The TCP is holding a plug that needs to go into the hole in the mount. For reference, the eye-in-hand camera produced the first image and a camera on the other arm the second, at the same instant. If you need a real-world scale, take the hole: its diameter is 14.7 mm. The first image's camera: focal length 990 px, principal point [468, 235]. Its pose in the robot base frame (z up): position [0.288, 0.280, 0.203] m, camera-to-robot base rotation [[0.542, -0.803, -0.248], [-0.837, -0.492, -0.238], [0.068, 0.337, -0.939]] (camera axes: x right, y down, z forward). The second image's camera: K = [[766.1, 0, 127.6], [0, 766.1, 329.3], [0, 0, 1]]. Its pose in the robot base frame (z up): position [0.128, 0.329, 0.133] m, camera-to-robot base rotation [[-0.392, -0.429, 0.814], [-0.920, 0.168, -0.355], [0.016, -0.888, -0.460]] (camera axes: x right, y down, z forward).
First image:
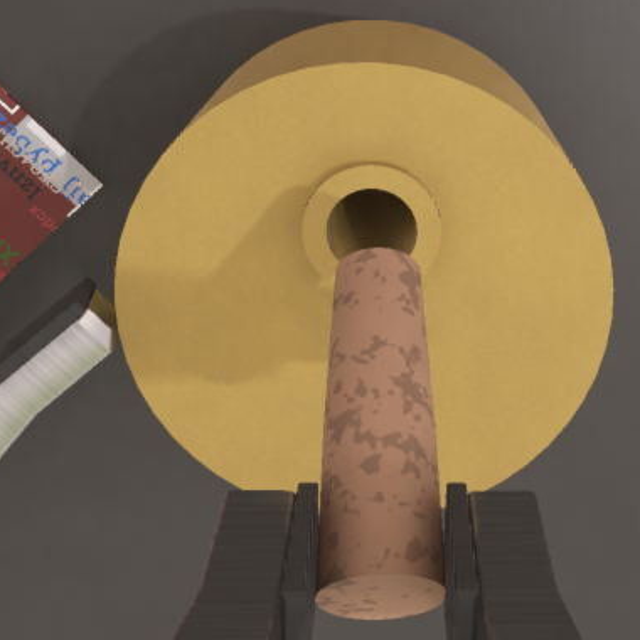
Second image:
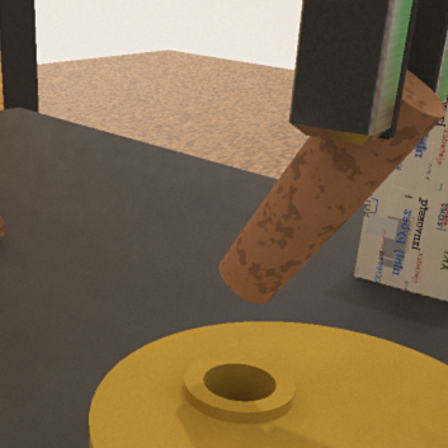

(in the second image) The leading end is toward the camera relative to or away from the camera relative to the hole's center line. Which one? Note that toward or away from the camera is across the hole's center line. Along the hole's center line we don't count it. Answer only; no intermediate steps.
away
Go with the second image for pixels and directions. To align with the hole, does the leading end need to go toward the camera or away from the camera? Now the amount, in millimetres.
toward, 1.8 mm
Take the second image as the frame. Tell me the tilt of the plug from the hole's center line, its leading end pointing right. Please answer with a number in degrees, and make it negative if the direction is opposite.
-29
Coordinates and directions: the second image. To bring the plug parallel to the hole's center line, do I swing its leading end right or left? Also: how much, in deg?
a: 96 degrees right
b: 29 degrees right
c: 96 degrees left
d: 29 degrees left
b
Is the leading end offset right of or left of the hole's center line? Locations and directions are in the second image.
left
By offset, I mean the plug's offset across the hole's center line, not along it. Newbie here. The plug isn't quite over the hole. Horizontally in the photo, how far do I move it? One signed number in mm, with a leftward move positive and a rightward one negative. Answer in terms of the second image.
-0.7 mm
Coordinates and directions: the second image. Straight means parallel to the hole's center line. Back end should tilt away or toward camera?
away
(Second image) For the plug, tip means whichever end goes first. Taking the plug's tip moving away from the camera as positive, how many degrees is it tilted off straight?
14°
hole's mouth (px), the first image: [371, 232]
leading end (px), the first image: [378, 274]
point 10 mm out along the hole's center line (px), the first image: [370, 254]
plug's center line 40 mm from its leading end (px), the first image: [380, 554]
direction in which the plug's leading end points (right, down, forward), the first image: [-0.07, -0.78, 0.62]
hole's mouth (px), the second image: [239, 381]
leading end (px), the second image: [245, 279]
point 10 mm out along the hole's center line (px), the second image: [243, 337]
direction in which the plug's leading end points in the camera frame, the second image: [-0.45, 0.62, 0.64]
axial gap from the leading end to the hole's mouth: 21.5 mm
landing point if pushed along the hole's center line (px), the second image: [236, 376]
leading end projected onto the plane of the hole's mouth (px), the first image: [380, 223]
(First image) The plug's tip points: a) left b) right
a
